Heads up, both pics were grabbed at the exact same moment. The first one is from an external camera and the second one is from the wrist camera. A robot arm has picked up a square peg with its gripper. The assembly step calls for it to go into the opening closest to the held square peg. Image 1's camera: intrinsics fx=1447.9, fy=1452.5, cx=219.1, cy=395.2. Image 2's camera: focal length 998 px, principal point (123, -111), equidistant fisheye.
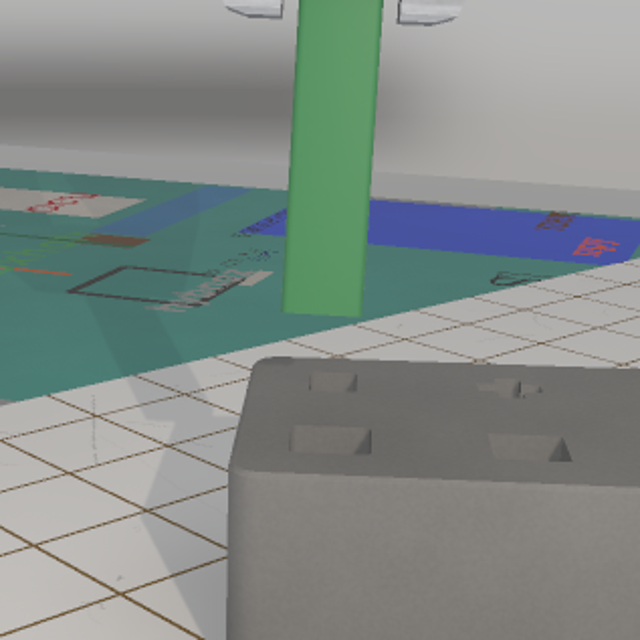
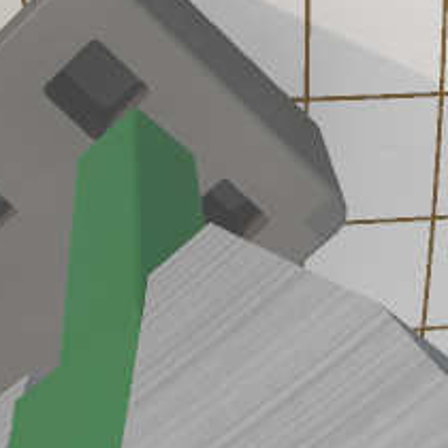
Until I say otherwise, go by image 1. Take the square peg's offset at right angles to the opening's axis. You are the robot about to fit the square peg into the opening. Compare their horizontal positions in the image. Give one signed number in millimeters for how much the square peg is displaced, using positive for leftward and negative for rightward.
+2.0 mm
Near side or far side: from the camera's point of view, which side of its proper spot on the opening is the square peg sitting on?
Far side
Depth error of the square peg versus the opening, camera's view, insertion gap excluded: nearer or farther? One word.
farther
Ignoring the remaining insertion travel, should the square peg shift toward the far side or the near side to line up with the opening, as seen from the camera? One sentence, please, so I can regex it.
It should shift toward the near side.
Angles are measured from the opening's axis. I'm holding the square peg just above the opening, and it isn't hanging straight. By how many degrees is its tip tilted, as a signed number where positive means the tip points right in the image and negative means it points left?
-2°
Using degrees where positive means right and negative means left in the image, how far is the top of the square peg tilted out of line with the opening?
2°
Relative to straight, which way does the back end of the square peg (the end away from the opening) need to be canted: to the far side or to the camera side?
Camera side
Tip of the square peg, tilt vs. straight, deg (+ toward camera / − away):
7°
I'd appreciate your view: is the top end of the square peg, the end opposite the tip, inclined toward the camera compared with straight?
No
